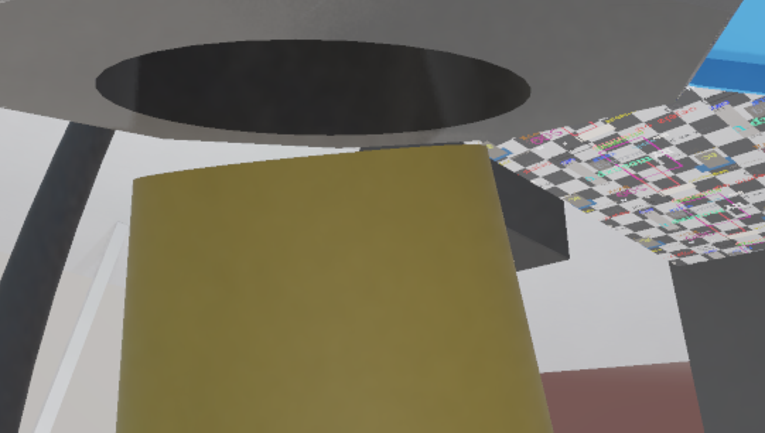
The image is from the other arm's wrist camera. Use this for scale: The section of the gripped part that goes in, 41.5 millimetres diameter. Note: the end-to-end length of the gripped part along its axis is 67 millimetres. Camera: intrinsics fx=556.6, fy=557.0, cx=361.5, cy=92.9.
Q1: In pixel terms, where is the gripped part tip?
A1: (315, 164)
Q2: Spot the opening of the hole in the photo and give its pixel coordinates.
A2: (319, 104)
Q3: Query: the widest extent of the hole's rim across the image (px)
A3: 434 px
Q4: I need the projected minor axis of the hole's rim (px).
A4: 95 px
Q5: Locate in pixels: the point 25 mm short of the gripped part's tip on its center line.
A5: (333, 380)
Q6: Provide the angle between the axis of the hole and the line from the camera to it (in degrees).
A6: 78°
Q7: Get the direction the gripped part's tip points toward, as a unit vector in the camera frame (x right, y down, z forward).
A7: [-0.10, -0.98, 0.16]
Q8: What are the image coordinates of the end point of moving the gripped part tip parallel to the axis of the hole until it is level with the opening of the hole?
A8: (316, 105)
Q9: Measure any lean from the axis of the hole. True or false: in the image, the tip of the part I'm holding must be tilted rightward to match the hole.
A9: True
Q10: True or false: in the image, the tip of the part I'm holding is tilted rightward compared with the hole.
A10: False
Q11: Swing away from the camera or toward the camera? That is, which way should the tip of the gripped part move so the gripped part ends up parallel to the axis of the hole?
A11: away
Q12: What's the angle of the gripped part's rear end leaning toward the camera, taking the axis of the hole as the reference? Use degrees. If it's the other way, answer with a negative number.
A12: -4
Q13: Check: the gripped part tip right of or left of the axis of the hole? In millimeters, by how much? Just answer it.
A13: 0 mm
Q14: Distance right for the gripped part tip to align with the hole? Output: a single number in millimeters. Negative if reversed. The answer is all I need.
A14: 0
